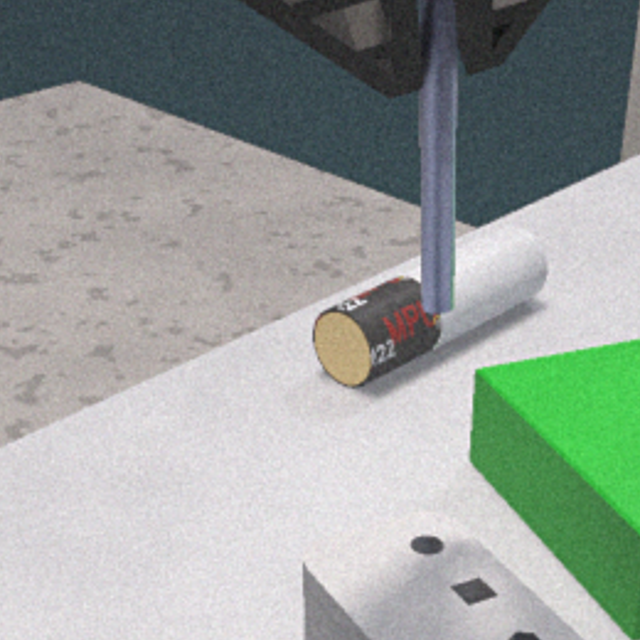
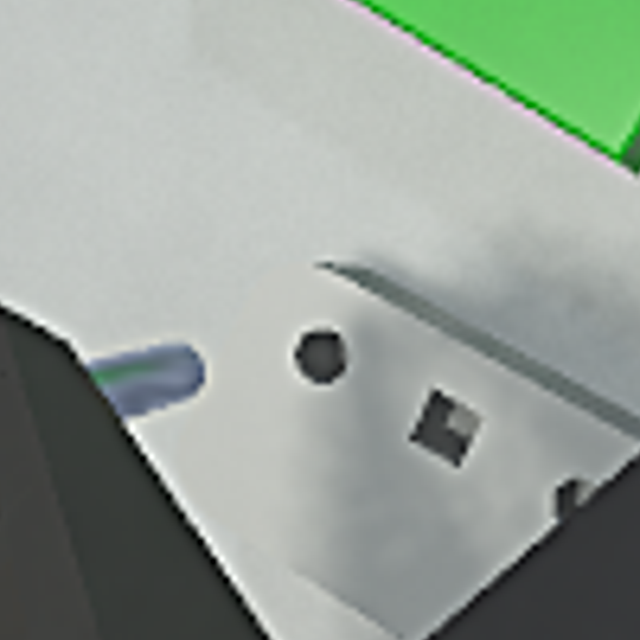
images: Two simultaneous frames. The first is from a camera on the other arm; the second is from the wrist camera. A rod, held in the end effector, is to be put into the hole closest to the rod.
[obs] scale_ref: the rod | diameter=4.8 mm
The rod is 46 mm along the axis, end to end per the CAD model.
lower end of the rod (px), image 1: (438, 306)
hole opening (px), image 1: (427, 545)
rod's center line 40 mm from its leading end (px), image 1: (438, 20)
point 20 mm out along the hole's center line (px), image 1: (432, 438)
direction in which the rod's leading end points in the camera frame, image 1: [0.01, 0.76, 0.65]
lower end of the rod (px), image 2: (177, 371)
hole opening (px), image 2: (321, 355)
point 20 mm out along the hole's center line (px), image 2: (262, 363)
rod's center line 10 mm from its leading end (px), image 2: (127, 385)
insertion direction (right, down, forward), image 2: [0.34, 0.17, 0.92]
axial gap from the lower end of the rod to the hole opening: 4.20 cm
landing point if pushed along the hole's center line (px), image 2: (320, 354)
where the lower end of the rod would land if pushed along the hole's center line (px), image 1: (426, 544)
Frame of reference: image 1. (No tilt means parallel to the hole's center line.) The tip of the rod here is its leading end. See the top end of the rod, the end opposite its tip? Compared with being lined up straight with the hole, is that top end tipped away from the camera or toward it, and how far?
Toward the camera, 3 degrees.
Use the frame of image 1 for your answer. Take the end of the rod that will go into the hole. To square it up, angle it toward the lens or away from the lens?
Toward the lens
